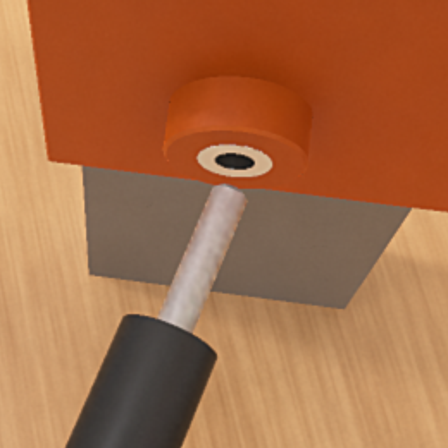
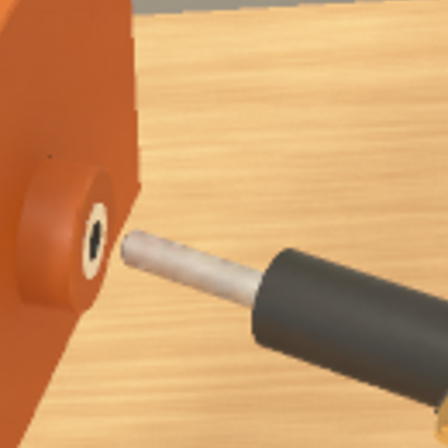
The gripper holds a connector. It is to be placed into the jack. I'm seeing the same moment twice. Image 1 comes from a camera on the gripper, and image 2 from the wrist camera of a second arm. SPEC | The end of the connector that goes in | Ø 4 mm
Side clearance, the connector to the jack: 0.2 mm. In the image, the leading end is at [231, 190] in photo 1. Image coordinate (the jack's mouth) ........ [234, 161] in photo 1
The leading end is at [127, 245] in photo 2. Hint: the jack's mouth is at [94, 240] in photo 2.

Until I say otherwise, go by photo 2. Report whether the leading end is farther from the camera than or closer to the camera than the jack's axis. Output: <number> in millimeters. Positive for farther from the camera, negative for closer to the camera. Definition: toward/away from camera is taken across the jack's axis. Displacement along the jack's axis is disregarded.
0.0
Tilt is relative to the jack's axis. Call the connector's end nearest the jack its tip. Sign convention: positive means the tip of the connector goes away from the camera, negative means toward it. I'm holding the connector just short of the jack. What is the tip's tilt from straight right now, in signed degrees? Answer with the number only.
12.4
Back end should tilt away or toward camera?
away
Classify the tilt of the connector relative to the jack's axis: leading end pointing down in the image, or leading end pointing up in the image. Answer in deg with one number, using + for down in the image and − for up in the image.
-8.7
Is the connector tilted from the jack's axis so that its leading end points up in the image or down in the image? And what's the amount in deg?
up, 8.7 deg
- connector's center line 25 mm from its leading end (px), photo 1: [143, 400]
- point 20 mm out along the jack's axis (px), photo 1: [215, 336]
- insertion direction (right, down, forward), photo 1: [0.15, -0.91, 0.38]
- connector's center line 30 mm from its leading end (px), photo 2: [382, 333]
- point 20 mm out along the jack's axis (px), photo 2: [279, 270]
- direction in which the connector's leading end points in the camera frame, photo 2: [-0.80, -0.21, 0.56]
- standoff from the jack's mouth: 3.6 mm
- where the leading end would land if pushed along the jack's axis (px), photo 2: [94, 240]
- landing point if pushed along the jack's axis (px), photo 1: [234, 161]
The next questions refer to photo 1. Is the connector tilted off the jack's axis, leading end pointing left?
no
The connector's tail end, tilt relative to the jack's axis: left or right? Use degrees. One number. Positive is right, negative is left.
-15.0
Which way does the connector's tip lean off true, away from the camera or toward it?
Away
